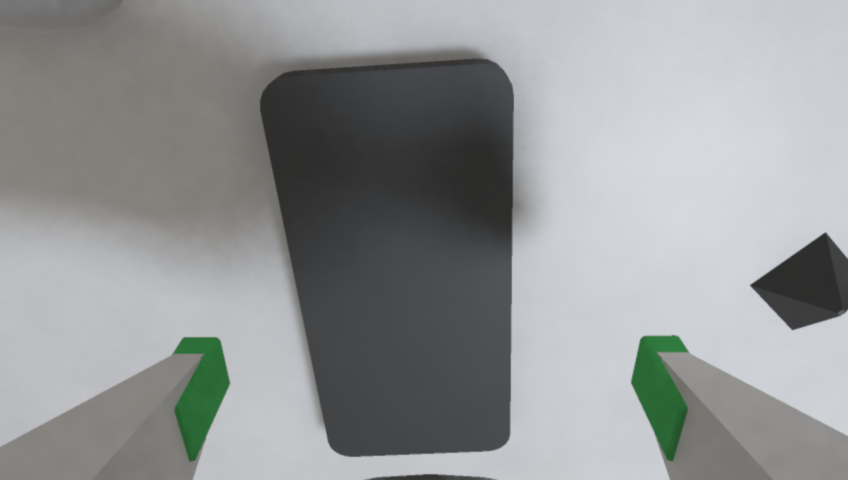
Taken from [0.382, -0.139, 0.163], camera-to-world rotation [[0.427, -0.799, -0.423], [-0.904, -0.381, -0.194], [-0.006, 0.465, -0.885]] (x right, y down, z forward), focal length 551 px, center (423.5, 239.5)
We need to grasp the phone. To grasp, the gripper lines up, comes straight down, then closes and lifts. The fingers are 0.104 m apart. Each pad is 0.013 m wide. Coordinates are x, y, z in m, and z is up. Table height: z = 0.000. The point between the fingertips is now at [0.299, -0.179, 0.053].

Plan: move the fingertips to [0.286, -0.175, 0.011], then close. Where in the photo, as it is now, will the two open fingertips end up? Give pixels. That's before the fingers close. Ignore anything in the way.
[243, 300] and [557, 298]

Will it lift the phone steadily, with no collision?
No.
